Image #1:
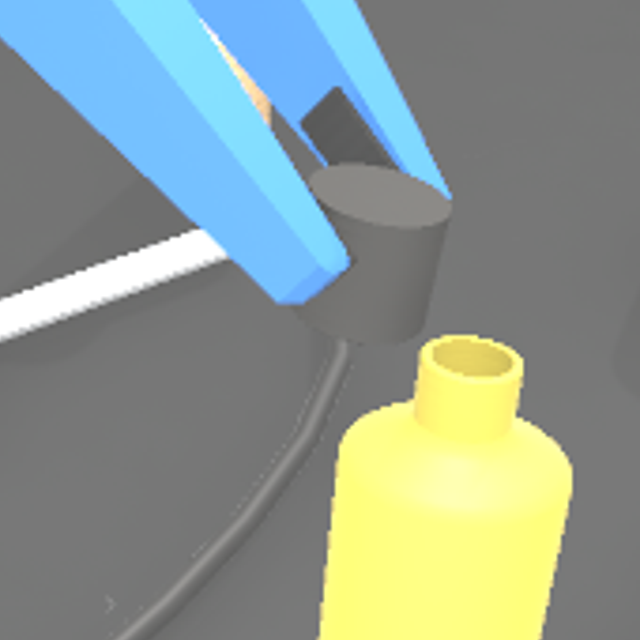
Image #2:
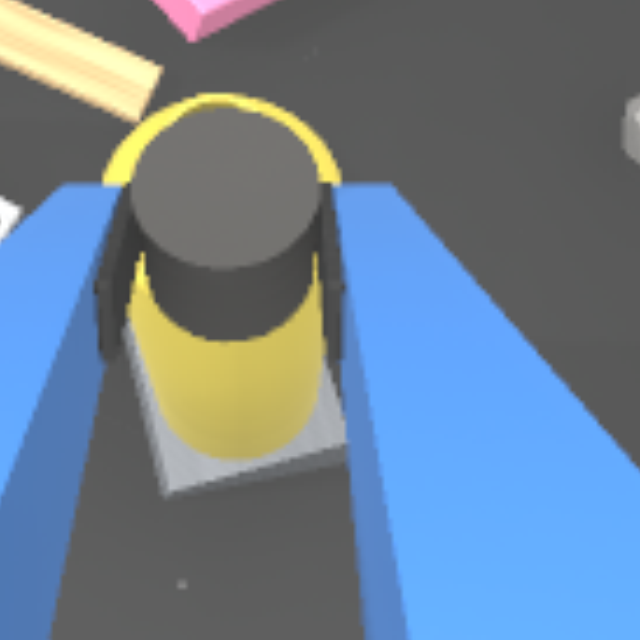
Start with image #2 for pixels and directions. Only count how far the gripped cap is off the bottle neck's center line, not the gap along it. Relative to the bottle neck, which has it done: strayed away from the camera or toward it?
toward

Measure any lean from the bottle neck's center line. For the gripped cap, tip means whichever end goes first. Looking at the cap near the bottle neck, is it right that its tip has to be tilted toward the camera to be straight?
No

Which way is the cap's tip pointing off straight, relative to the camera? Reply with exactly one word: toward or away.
toward

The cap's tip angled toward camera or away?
toward
